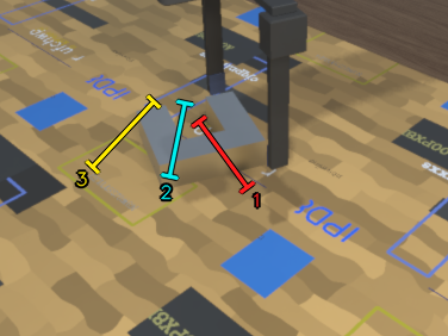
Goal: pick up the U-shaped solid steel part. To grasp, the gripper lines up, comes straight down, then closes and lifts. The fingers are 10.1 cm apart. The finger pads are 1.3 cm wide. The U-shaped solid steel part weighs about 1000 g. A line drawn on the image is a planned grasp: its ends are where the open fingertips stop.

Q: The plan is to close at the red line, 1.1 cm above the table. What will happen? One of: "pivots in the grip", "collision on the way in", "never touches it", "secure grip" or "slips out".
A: secure grip
